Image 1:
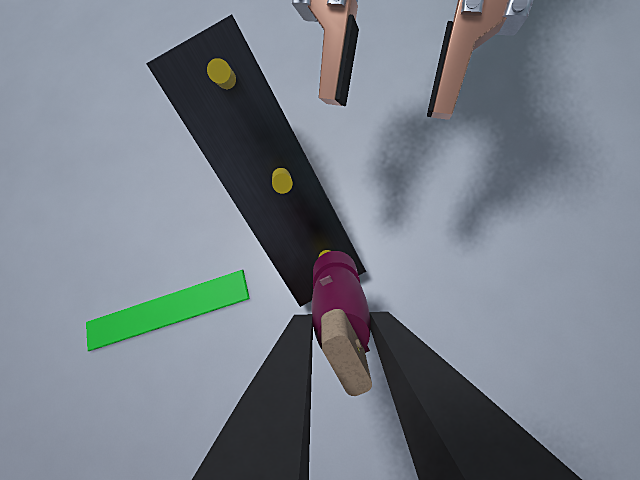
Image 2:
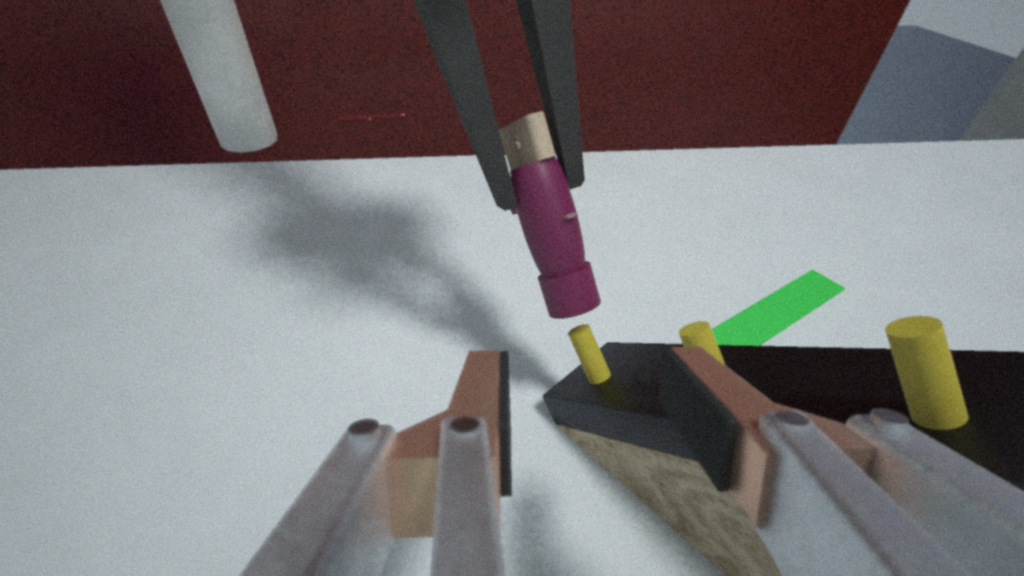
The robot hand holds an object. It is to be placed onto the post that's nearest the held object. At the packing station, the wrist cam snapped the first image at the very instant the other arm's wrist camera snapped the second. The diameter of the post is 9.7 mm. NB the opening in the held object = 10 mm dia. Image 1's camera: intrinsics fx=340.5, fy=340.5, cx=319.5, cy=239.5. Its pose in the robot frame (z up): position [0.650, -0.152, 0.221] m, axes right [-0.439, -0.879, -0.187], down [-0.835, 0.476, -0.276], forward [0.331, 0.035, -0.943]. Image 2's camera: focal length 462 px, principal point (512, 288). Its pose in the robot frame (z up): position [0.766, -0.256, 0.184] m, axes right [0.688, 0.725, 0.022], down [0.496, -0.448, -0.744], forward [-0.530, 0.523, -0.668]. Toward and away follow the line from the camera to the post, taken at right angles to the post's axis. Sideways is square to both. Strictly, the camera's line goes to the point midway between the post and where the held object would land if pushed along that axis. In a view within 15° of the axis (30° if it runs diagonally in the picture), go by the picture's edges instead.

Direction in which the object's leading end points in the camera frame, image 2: [0.30, 0.93, 0.20]
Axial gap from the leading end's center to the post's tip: 10 mm

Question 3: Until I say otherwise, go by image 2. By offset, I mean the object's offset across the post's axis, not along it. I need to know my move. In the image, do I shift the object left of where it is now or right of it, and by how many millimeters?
Left of it, 2 mm
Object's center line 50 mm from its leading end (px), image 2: (538, 186)
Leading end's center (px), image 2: (574, 308)
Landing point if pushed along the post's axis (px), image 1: (331, 263)
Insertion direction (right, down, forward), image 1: [-0.13, -0.31, 0.94]
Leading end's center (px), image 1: (334, 271)
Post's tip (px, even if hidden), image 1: (333, 273)

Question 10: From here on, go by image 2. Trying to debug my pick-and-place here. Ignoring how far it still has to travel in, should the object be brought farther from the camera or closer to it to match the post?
Farther

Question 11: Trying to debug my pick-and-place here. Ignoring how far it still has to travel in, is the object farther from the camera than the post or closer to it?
Closer
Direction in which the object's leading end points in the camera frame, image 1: [-0.01, -0.29, 0.96]
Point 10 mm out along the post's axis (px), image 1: (336, 281)
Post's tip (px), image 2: (578, 329)
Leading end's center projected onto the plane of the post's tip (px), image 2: (585, 331)

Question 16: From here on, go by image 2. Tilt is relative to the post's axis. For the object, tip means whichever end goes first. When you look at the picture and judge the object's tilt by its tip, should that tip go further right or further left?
The tip should go further right.

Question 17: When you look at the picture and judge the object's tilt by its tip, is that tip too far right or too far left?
The tip is too far left.
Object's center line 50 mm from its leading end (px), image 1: (341, 323)

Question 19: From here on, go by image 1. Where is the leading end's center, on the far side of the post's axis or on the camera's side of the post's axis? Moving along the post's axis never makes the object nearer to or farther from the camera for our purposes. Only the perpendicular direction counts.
Camera's side

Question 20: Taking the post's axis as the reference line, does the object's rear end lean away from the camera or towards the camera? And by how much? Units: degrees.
Towards, 4 deg
